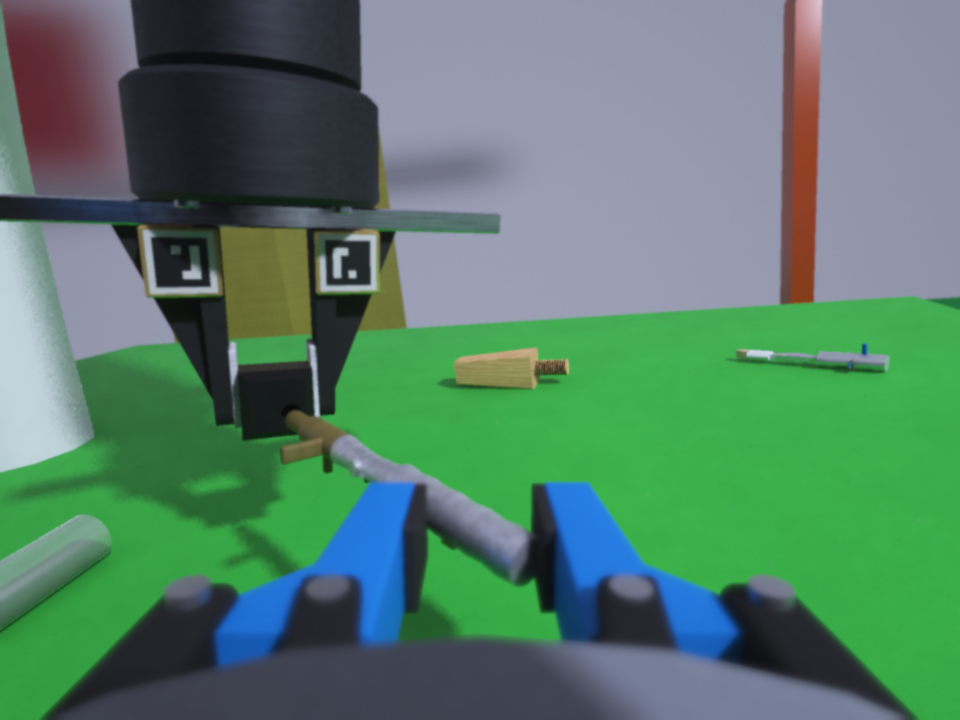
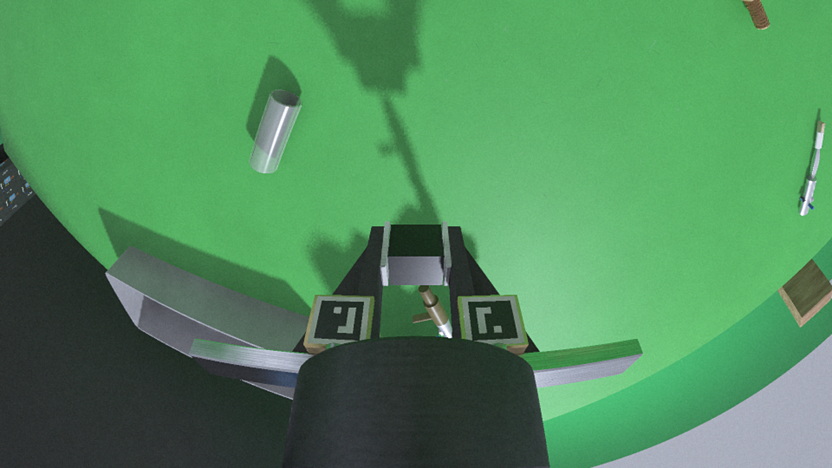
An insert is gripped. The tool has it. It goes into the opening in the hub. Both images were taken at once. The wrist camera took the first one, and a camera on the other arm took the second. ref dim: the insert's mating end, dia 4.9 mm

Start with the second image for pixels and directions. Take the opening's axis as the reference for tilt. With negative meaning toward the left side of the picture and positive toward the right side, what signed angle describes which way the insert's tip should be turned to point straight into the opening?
+20°
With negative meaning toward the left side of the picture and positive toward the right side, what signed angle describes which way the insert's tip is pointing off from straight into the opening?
-20°
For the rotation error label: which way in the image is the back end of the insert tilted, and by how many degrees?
Right, 20°
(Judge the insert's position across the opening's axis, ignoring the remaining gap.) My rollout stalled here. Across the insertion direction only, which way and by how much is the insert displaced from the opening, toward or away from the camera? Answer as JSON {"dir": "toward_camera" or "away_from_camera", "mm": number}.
{"dir": "toward_camera", "mm": 1.1}
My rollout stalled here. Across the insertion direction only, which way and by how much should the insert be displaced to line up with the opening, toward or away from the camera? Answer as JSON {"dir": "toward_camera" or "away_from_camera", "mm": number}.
{"dir": "away_from_camera", "mm": 1.1}
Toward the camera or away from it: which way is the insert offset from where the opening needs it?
Toward
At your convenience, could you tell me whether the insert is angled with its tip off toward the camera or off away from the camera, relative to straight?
Toward
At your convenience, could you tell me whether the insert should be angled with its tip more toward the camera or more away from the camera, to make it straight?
Away
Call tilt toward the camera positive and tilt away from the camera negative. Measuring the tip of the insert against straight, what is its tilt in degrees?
+6°
